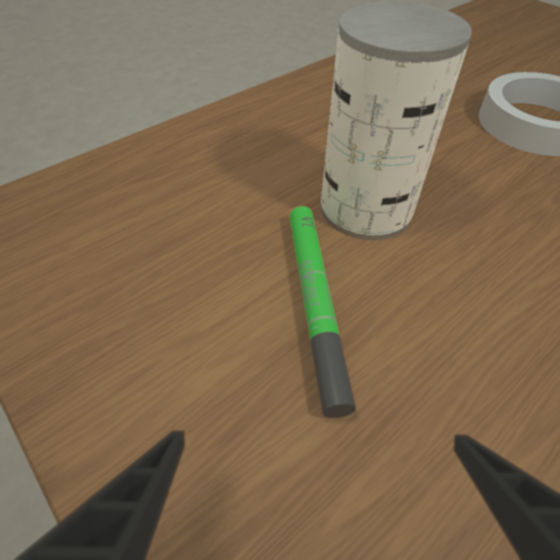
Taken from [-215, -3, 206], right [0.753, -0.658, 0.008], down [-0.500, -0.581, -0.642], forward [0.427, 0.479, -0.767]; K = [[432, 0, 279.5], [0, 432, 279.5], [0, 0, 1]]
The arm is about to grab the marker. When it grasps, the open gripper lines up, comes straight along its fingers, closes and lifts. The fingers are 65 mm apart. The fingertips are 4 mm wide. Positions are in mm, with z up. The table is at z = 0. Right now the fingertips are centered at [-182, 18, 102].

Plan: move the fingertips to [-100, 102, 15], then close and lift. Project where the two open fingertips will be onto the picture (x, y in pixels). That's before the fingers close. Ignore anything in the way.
[249, 285] and [363, 287]

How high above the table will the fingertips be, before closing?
15 mm

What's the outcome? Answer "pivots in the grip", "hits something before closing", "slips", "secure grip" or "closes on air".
slips
